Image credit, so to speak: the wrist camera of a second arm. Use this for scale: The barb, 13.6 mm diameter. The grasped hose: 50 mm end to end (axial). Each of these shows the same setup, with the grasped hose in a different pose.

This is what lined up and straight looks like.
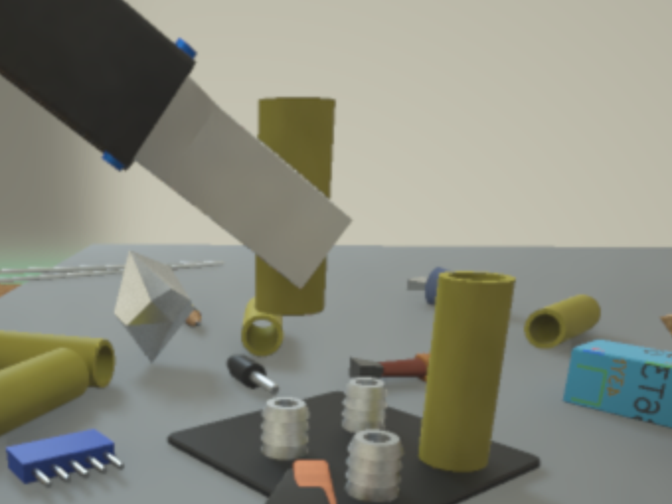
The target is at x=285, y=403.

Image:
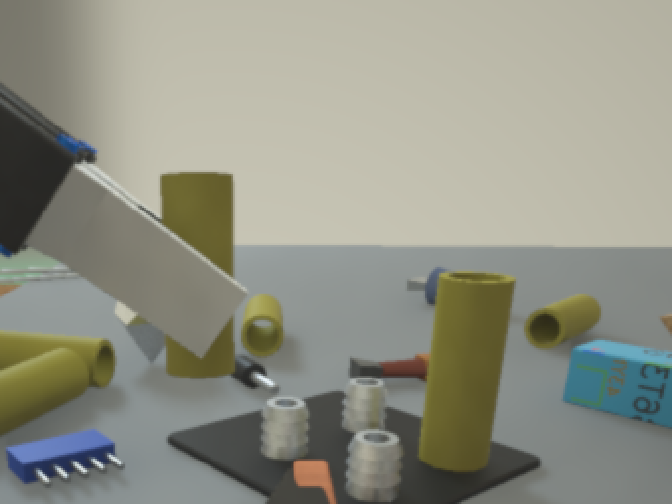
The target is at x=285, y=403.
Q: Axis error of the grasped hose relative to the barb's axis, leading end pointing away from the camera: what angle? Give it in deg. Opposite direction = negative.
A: -6

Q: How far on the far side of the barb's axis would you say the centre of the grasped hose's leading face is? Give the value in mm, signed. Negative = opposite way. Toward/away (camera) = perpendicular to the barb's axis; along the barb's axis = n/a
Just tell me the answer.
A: -3
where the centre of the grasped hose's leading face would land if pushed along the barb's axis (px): x=201, y=405
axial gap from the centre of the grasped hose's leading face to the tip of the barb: 9 mm

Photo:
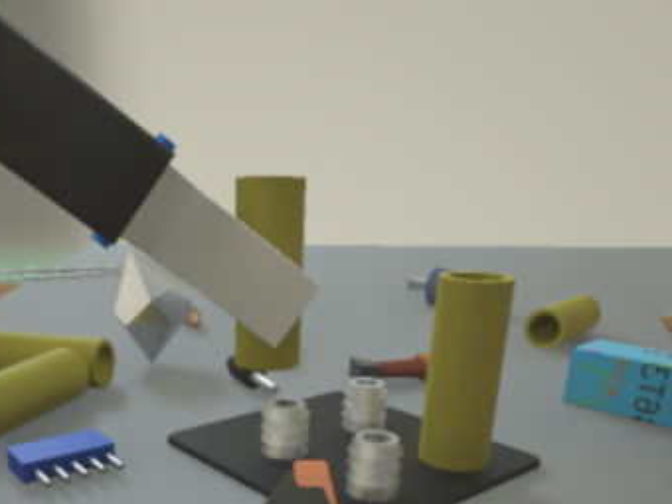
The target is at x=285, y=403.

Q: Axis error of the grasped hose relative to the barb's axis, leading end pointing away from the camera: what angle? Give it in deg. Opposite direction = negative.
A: -2

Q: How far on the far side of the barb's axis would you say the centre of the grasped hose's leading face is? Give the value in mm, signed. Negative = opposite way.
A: 9
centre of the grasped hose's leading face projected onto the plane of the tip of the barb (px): x=266, y=393
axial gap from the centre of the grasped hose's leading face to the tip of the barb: 9 mm

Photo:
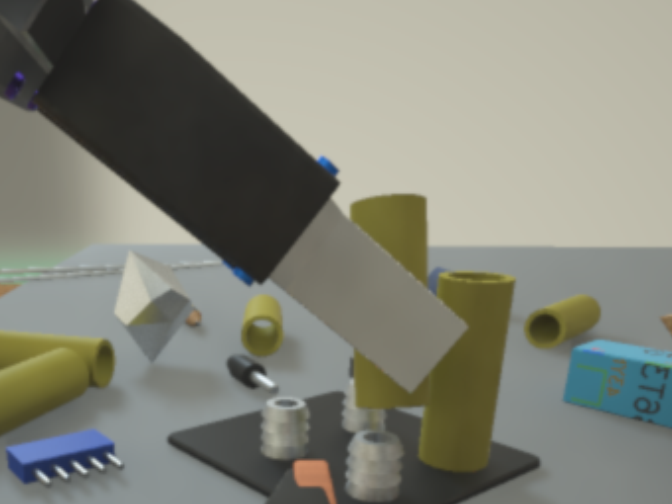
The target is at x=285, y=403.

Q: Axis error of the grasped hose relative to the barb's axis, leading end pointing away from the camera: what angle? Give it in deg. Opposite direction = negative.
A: -15

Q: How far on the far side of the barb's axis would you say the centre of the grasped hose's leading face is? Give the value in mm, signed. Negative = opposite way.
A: -13
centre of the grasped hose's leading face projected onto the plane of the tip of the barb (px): x=390, y=424
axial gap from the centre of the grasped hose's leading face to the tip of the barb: 5 mm

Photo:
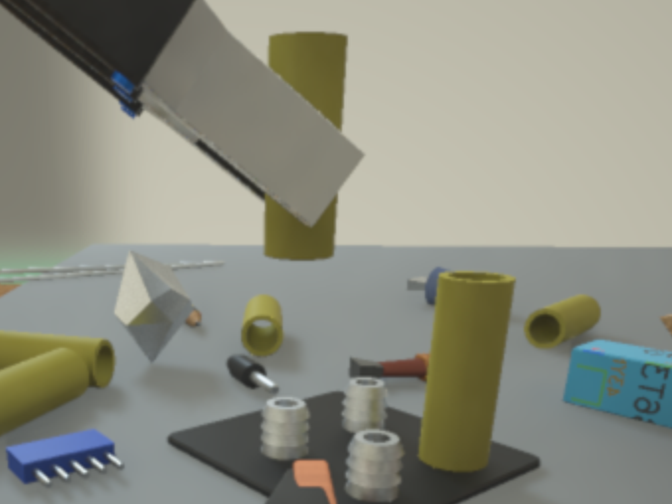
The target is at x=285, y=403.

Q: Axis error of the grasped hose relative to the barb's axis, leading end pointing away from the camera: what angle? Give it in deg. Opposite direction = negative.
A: 2

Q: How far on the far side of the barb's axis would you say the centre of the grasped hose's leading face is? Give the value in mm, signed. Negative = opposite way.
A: 4
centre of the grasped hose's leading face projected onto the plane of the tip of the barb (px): x=292, y=399
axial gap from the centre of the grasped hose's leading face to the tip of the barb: 40 mm

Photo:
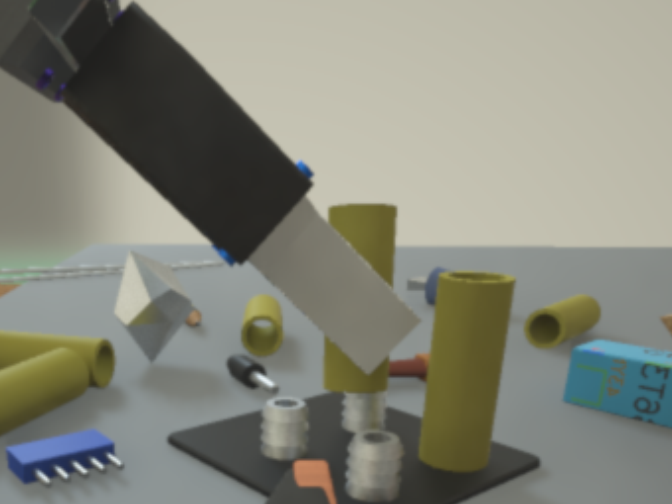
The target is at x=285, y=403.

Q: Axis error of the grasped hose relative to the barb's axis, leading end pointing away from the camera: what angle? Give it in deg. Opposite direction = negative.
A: -10

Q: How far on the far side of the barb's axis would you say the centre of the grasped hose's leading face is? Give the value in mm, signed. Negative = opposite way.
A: 11
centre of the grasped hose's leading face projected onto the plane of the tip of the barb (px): x=354, y=394
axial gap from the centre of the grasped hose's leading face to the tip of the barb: 2 mm

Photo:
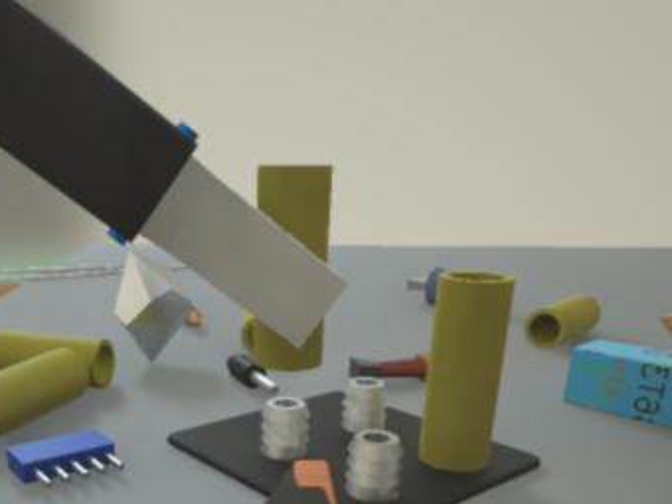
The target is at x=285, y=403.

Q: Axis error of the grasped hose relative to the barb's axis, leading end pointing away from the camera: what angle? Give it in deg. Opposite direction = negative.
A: 0
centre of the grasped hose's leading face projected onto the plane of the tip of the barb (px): x=286, y=403
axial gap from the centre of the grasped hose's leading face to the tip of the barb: 12 mm

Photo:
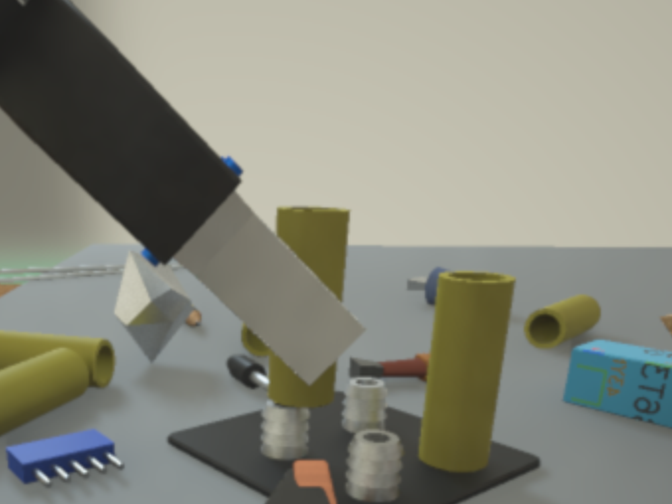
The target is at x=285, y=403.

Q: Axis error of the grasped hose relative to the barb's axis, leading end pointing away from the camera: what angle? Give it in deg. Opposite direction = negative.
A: 0

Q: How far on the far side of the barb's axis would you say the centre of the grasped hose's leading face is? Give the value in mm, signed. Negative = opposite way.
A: 1
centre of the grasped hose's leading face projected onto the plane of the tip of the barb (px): x=300, y=402
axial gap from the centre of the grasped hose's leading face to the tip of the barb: 2 mm
